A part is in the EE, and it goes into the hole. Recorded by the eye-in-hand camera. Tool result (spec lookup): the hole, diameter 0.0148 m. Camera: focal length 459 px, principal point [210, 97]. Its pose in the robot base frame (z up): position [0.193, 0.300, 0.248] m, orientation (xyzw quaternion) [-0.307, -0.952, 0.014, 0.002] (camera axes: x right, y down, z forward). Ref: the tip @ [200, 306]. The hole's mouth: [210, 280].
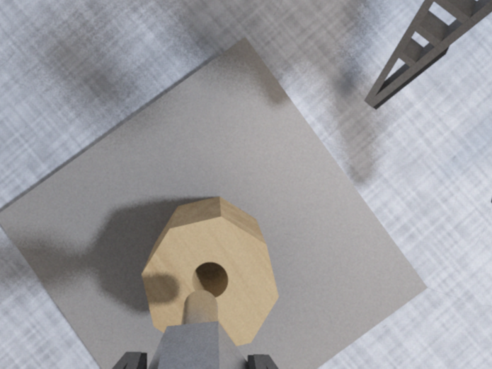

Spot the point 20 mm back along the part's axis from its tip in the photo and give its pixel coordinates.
[199, 332]

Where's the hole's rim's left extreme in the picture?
[192, 279]

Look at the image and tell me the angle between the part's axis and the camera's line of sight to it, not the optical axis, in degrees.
23

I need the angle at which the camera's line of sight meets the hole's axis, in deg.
20

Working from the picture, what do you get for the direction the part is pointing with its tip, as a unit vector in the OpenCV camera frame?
[0.00, 0.03, 1.00]

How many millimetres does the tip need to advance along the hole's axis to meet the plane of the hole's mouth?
19 mm

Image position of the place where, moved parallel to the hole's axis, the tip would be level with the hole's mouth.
[202, 285]

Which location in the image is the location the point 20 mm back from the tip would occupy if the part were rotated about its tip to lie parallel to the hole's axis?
[199, 332]

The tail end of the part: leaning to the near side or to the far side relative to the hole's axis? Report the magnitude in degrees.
0°

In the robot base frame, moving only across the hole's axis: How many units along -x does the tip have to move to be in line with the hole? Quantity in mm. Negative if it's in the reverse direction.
4

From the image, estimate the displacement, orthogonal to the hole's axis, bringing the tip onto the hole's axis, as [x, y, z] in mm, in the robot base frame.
[-4.0, 0.0, 0.0]

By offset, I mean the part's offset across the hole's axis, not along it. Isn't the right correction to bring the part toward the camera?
Yes

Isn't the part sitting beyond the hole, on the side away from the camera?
Yes

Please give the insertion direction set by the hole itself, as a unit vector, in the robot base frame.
[0.00, 0.00, -1.00]

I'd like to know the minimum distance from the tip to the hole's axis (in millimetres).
4

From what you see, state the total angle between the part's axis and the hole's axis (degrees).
0
